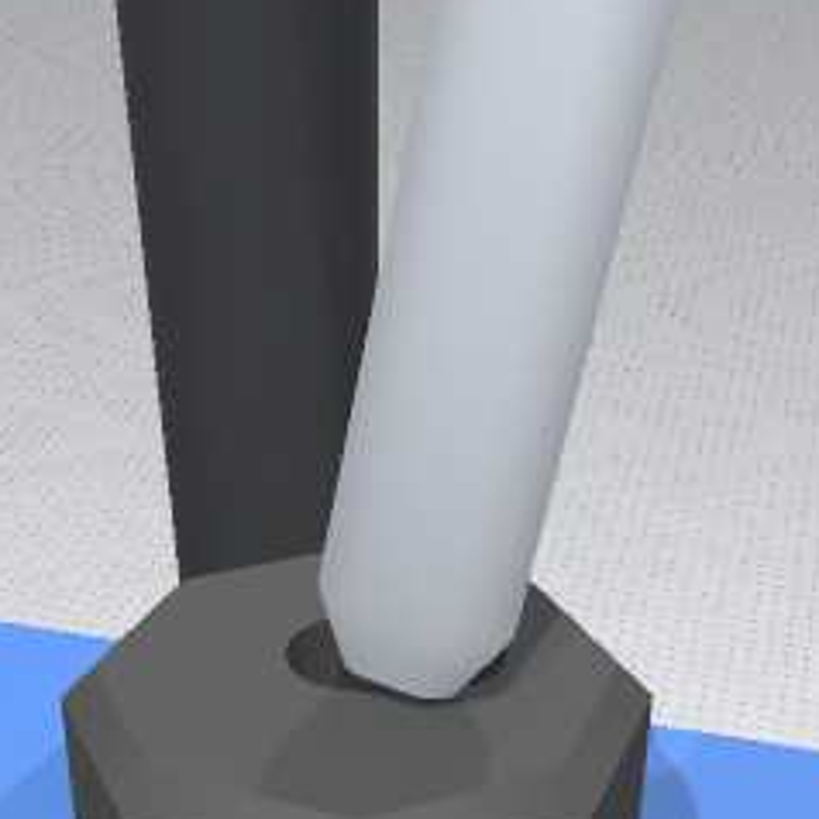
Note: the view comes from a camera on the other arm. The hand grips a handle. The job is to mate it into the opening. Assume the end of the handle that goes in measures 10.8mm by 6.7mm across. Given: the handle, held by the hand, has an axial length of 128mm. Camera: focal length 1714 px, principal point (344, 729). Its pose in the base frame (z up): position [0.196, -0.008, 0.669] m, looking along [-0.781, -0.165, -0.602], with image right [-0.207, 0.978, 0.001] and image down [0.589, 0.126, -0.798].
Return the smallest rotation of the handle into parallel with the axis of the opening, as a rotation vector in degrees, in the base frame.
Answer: [10, 8, 1]
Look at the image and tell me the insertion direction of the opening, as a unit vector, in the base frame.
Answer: [0.06, 0.02, -1.00]
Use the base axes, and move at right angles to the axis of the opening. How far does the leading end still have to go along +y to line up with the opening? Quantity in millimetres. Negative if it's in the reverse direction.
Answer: -0.9
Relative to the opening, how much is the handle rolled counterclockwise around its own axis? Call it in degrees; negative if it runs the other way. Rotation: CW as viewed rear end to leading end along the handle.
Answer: -23.7
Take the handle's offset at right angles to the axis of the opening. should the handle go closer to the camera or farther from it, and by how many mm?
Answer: farther from the camera, 3.6 mm
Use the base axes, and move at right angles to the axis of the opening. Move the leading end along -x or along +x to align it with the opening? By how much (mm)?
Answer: -x, 3.4 mm
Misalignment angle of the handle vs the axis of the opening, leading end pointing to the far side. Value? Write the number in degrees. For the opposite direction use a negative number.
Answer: -6.0
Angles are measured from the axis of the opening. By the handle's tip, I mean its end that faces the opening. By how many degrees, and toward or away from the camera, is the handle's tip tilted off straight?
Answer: 6.0 degrees, toward the camera.
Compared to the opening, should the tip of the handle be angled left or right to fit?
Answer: Right.
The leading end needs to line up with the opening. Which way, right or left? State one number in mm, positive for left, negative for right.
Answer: 0.3
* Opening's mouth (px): (396, 651)
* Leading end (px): (401, 673)
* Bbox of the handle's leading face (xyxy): [343, 649, 458, 699]
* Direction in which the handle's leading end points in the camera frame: [-0.19, 0.87, 0.46]
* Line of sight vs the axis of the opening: 59.3°
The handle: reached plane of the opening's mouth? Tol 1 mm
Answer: Yes
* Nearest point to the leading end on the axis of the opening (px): (396, 639)
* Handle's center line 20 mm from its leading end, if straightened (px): (405, 310)
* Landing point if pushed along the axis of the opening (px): (400, 685)
